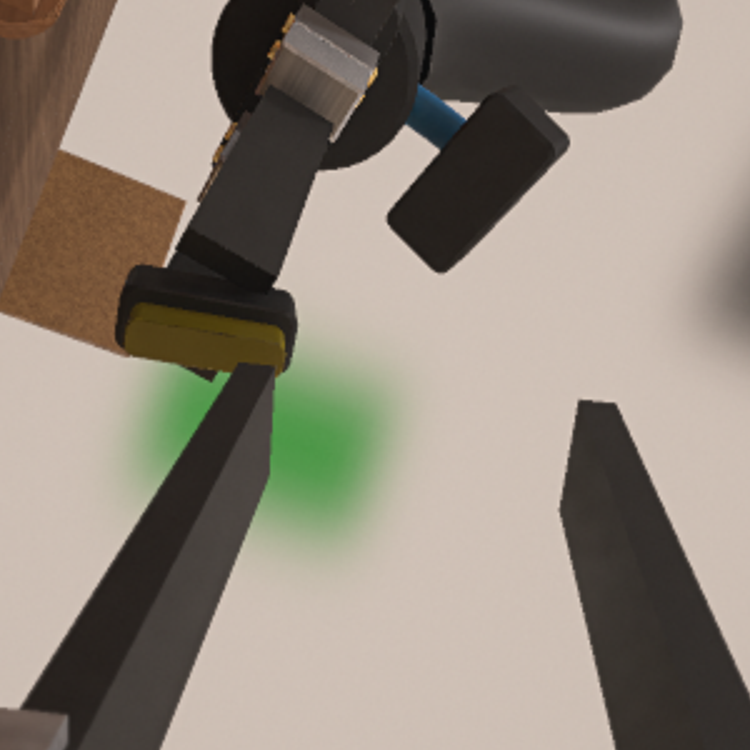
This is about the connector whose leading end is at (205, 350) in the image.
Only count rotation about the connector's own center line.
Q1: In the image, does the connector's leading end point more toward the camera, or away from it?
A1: toward

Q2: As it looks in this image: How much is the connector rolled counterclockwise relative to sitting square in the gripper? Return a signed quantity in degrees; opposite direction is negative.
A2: 18
